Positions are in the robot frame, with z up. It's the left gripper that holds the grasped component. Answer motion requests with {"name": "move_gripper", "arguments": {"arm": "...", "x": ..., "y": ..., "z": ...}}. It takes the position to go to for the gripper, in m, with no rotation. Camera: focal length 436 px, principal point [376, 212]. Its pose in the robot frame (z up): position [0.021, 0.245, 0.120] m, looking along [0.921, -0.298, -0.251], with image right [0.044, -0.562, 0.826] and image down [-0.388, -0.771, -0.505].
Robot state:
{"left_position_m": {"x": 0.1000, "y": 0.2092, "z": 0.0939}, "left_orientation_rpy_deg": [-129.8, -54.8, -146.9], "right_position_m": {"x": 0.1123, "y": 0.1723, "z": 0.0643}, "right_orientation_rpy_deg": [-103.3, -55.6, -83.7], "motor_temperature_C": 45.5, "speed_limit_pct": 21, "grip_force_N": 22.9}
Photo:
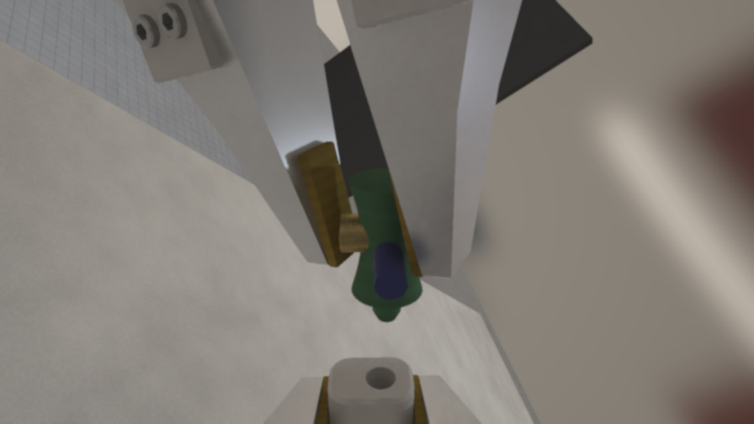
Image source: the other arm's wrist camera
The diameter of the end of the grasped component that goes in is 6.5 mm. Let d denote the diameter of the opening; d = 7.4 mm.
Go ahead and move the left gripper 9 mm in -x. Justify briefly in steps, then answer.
Now at {"x": 0.1000, "y": 0.2092, "z": 0.0939}
Move by {"x": -0.0090, "y": 0.0000, "z": 0.0000}
x: 0.1000 - 0.0090 = 0.0910
y: 0.2092 + 0.0000 = 0.2092
z: 0.0939 + 0.0000 = 0.0939
=> {"name": "move_gripper", "arguments": {"arm": "left", "x": 0.0910, "y": 0.2092, "z": 0.0939}}
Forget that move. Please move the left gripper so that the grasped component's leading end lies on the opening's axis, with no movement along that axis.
{"name": "move_gripper", "arguments": {"arm": "left", "x": 0.1009, "y": 0.2099, "z": 0.0928}}
